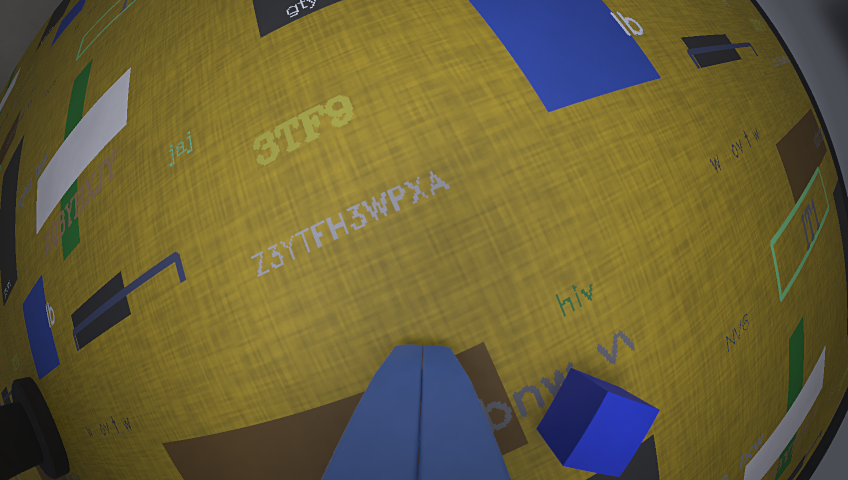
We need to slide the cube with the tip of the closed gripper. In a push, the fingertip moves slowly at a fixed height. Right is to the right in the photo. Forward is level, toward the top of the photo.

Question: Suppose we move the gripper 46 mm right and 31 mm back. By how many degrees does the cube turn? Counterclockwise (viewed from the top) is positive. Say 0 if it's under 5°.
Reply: 61

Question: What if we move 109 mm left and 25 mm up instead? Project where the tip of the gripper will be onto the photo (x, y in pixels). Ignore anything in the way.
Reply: [102, 326]
